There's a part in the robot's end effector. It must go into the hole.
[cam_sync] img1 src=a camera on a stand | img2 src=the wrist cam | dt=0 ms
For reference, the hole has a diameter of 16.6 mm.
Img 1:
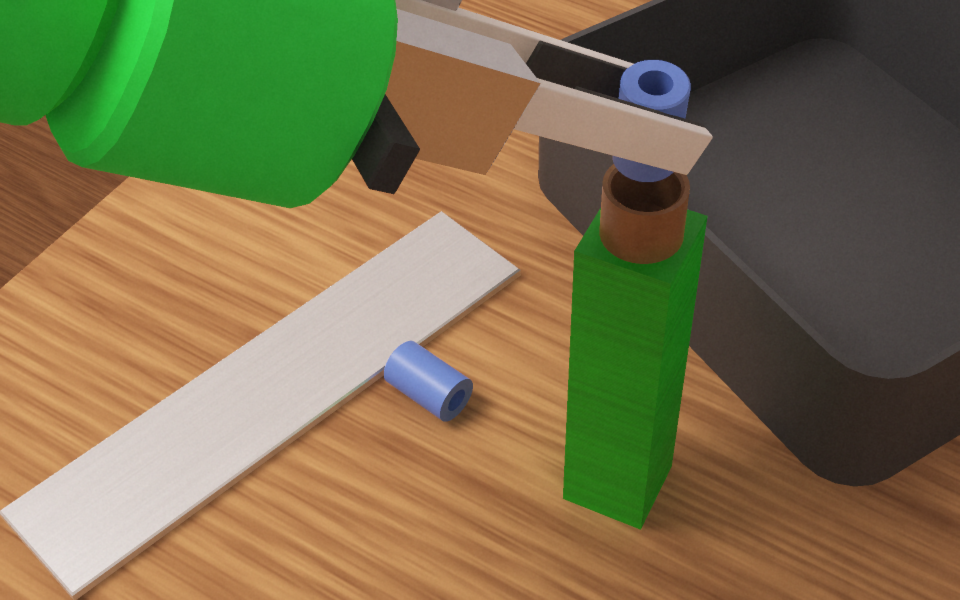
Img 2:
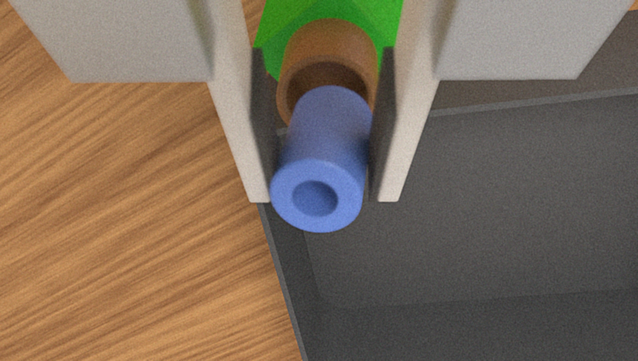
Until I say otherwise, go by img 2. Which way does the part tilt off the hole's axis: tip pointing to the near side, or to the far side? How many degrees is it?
0 deg

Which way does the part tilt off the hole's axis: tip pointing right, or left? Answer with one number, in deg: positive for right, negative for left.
5

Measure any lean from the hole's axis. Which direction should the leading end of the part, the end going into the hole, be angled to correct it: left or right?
left

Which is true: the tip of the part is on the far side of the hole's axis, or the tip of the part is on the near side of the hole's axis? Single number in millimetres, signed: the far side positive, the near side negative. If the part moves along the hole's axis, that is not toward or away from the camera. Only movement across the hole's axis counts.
-0.1

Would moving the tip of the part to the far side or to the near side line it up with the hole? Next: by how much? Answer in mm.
far side, 0.1 mm

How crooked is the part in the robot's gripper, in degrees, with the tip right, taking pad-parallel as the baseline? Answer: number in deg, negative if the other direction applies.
8
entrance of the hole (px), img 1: (646, 184)
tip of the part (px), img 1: (645, 157)
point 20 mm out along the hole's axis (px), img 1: (652, 120)
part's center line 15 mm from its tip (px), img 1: (651, 111)
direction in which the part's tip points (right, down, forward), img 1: [0.00, 0.60, 0.80]
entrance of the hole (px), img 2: (327, 100)
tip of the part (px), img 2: (332, 121)
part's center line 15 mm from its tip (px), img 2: (322, 167)
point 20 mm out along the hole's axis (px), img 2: (321, 159)
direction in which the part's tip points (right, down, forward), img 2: [0.14, -0.60, 0.79]
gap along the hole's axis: 7.5 mm
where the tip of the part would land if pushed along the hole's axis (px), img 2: (334, 100)
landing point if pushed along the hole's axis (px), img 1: (643, 180)
